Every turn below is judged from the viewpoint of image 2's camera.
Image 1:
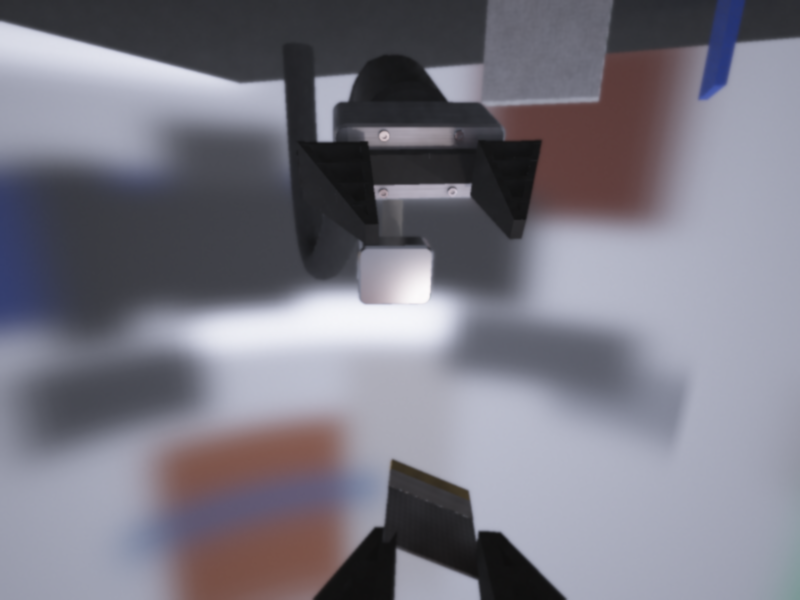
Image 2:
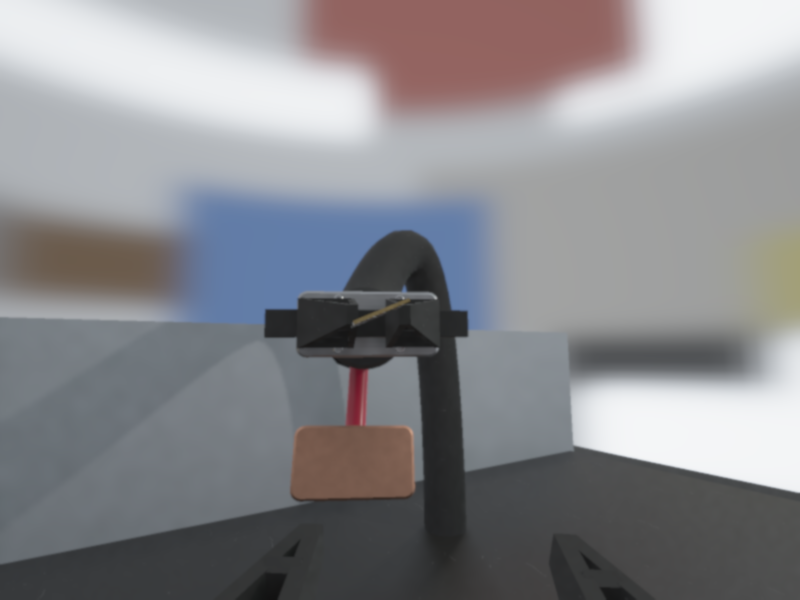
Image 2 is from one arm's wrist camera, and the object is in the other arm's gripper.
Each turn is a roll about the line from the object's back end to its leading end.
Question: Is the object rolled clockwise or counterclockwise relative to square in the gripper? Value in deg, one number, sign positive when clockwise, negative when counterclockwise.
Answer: -23
